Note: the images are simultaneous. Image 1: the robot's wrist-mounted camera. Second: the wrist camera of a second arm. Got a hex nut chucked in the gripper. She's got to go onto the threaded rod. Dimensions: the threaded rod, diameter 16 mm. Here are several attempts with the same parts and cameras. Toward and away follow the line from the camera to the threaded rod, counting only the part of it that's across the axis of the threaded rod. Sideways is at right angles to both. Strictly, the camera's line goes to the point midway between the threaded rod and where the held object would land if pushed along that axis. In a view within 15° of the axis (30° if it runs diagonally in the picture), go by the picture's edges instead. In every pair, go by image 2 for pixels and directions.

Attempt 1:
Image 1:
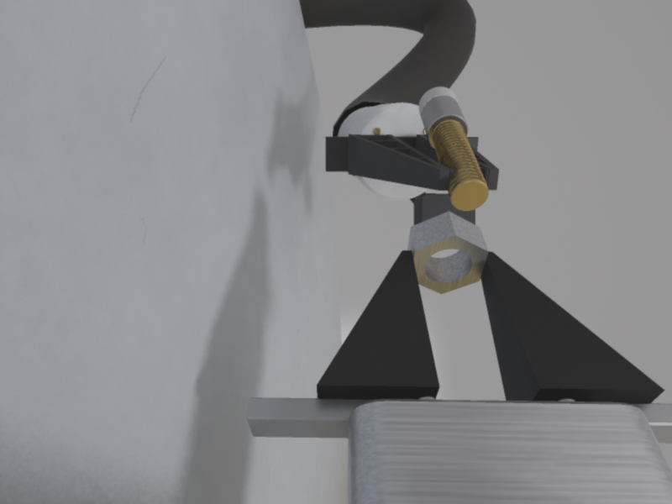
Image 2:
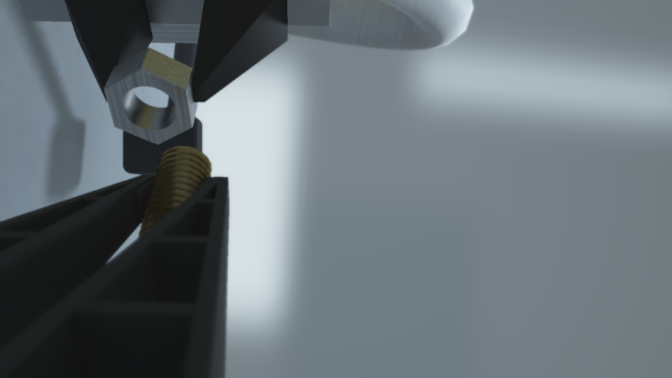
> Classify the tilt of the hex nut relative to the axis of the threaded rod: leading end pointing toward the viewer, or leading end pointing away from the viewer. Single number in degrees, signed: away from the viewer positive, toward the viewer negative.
0.0
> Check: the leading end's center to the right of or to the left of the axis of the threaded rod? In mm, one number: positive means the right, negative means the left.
-15.1
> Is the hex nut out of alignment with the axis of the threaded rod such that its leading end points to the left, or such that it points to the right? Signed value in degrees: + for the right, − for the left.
0.0
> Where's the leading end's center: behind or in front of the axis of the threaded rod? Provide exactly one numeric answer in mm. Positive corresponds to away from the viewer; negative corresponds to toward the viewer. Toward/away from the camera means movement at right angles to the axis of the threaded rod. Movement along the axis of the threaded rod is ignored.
-0.1
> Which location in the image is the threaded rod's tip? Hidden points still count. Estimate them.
[186, 165]
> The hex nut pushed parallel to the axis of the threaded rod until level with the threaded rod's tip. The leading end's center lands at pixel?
[135, 151]
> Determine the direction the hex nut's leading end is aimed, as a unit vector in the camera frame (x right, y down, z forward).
[0.06, 0.67, -0.74]

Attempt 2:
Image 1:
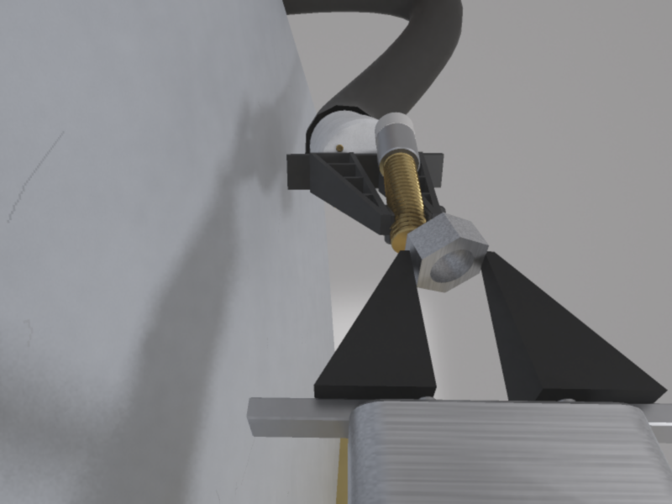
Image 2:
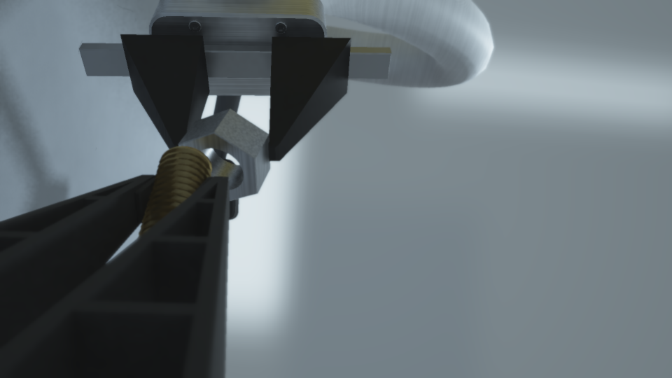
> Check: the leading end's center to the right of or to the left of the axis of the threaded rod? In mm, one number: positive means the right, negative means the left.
9.9
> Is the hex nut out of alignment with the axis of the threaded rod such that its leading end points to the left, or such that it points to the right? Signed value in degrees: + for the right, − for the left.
-16.0
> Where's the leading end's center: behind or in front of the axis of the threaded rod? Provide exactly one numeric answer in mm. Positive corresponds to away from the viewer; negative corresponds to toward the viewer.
4.4
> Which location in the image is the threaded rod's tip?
[186, 165]
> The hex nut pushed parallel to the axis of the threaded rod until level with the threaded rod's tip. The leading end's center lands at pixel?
[216, 181]
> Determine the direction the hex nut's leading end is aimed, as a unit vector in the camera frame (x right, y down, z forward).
[-0.22, 0.64, -0.73]
